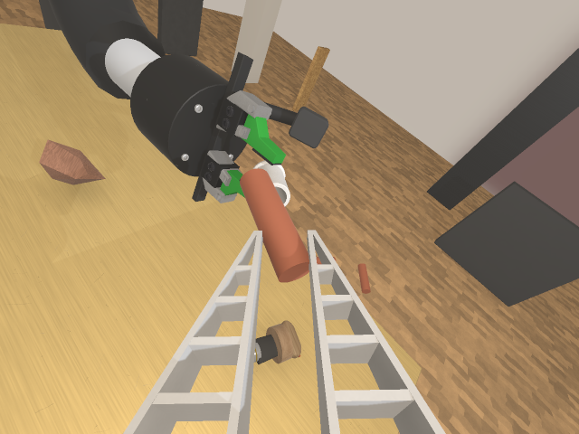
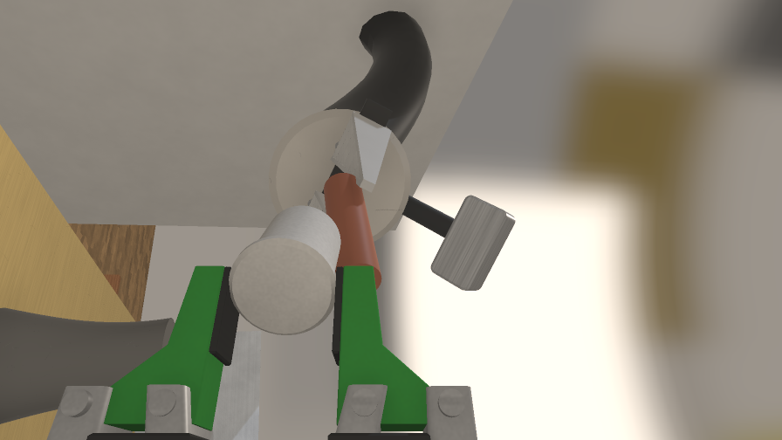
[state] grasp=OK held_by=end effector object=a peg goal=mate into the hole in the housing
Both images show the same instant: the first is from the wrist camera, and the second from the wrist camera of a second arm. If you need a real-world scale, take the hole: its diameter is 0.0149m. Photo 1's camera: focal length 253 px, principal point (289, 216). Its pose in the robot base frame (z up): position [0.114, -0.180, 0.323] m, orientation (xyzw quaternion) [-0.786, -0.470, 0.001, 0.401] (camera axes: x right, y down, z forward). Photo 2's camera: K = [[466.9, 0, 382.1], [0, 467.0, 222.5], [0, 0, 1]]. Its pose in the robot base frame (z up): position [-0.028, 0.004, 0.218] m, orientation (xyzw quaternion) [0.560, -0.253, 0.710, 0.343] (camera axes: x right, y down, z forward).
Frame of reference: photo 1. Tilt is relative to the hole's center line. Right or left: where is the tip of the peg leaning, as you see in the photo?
left
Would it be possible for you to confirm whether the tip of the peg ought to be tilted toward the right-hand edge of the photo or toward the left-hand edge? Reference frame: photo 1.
It ought to be tilted toward the right-hand edge.
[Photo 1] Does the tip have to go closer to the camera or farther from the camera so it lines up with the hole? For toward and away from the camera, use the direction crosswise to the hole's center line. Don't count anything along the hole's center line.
farther
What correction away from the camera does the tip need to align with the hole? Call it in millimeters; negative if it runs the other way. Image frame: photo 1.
20.9
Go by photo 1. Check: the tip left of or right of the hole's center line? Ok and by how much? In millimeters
7.9 mm left
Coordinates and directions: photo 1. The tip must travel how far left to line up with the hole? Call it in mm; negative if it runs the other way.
-7.9
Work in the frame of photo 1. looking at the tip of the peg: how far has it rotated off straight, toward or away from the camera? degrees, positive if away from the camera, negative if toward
-18.0°
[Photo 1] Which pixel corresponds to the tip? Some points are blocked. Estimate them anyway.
(254, 180)
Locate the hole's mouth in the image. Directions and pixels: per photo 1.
(273, 198)
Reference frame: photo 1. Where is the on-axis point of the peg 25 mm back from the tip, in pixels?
(272, 220)
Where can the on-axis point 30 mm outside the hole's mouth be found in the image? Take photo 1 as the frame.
(282, 231)
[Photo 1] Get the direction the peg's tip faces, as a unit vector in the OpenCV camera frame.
[-0.38, -0.76, 0.53]
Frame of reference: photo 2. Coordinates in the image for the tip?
(357, 281)
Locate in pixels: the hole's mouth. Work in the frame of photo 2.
(303, 240)
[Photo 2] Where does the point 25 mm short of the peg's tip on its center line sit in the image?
(349, 229)
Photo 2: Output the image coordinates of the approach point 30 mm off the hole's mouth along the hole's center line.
(318, 206)
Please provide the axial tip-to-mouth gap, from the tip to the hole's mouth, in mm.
12.8
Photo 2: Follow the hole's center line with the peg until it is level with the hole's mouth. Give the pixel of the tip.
(355, 302)
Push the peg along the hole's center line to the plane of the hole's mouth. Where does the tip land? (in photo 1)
(252, 168)
